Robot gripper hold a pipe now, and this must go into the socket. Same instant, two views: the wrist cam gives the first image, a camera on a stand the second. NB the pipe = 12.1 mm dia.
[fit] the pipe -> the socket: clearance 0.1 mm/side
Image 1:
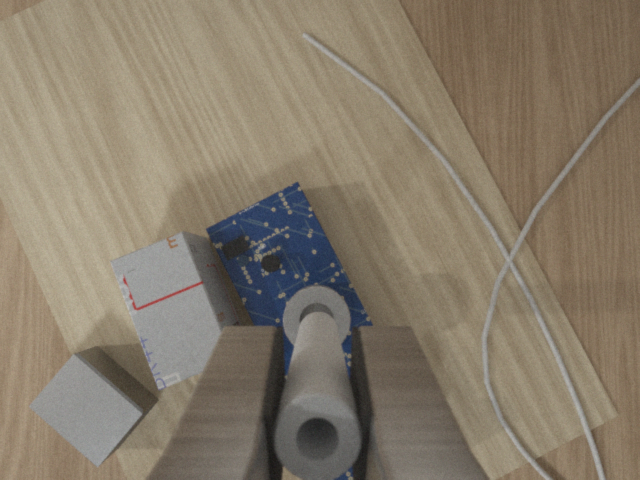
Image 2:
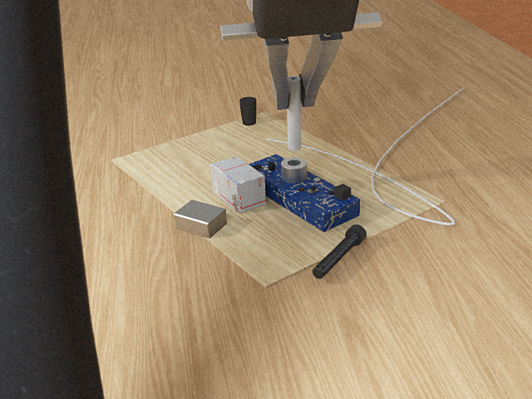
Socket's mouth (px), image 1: (316, 320)
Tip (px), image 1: (318, 331)
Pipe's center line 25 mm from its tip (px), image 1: (318, 353)
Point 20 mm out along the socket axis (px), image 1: (316, 329)
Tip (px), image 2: (294, 147)
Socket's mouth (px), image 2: (294, 162)
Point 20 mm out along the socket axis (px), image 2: (293, 143)
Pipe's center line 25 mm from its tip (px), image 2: (294, 122)
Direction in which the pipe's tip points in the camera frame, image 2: [0.04, 0.84, 0.54]
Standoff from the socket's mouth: 1.59 cm
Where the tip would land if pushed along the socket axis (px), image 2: (294, 163)
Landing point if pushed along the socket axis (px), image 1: (318, 323)
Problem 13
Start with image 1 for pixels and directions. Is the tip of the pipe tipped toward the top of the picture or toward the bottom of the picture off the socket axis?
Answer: Up
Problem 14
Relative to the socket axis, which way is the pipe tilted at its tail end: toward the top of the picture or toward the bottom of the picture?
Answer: Down
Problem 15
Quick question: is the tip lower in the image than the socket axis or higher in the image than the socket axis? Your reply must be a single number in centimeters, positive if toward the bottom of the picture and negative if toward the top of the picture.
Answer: 0.12
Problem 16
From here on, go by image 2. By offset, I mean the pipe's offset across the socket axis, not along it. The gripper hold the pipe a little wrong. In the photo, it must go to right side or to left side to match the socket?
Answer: Left side
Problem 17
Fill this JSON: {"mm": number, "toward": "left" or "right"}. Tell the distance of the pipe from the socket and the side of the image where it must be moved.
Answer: {"mm": 0.7, "toward": "left"}
